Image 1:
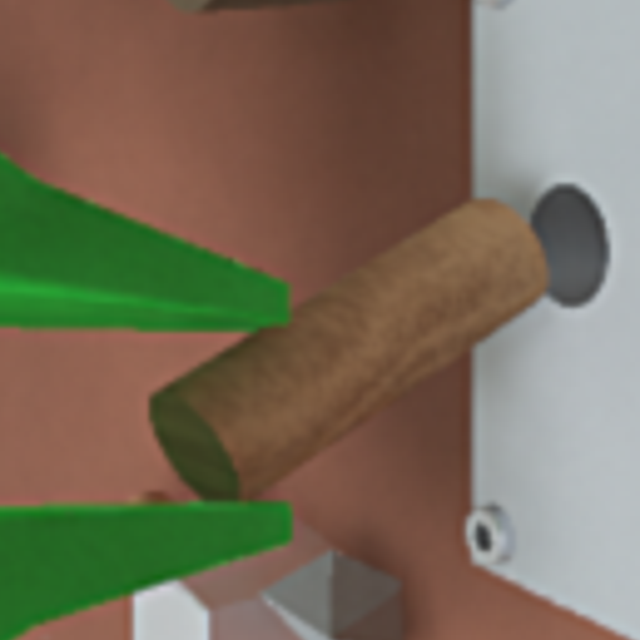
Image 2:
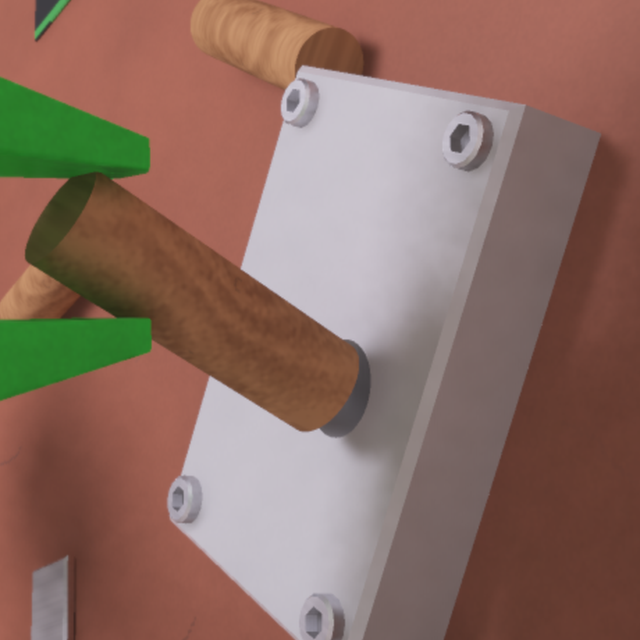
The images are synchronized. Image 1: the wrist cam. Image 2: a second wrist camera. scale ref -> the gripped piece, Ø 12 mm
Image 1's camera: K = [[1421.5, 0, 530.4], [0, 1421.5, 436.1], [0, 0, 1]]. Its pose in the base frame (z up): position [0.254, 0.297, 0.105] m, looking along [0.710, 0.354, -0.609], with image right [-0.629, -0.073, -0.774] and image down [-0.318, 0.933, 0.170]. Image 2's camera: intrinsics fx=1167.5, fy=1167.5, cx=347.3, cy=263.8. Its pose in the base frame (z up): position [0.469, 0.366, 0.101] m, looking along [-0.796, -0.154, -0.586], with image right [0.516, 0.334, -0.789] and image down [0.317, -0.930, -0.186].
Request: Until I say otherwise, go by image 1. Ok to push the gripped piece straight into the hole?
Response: No. Tilt the gripped piece's rear end 20° toward the top of the picture and 2° to the far side, pivoting on its tip. Move the gripped piece 3.8 mm to the near side. Then push it straight in.
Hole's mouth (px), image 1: (567,246)
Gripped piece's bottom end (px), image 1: (502,253)
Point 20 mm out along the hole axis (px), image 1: (398,266)
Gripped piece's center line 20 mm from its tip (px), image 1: (353,349)
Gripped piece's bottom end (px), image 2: (323,386)
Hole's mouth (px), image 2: (339,388)
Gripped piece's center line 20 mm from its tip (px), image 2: (195,302)
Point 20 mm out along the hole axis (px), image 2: (201,366)
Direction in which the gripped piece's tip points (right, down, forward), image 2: [0.70, 0.52, 0.49]
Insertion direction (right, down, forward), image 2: [0.79, 0.19, 0.59]
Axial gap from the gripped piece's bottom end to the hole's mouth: 5.3 mm
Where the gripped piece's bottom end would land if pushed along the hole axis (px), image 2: (357,392)
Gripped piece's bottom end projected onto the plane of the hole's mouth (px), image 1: (543,248)
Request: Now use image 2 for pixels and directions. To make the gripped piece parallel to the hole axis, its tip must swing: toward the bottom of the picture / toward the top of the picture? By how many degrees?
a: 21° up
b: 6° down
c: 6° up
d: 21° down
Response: a
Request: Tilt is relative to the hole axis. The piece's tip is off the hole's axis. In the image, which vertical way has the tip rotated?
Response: Down
